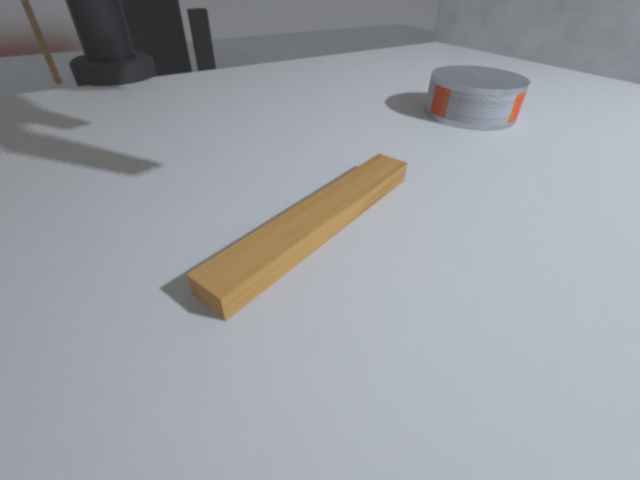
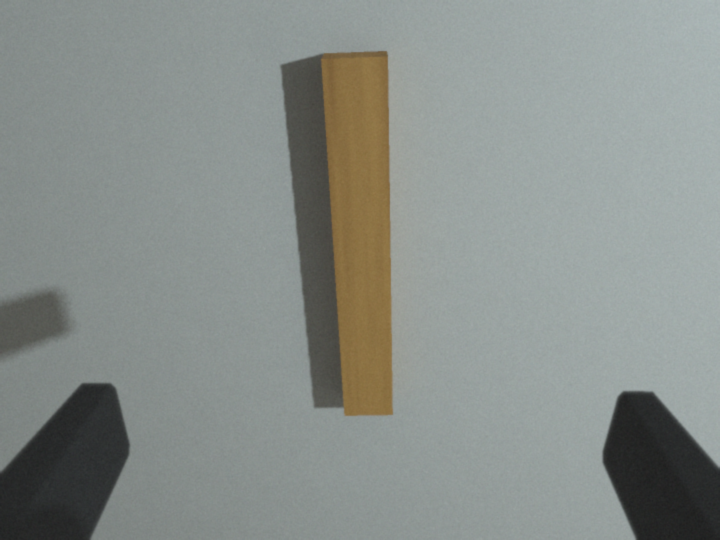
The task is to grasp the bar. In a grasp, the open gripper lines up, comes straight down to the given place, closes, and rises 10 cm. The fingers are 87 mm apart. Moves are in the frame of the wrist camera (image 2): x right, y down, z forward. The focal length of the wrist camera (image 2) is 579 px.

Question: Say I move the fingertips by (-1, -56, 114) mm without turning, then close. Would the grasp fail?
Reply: No.

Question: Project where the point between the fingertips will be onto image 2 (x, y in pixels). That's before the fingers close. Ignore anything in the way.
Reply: (360, 193)

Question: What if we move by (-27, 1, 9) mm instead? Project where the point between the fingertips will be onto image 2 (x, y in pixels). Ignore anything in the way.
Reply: (227, 413)

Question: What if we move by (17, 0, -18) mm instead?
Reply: (479, 452)
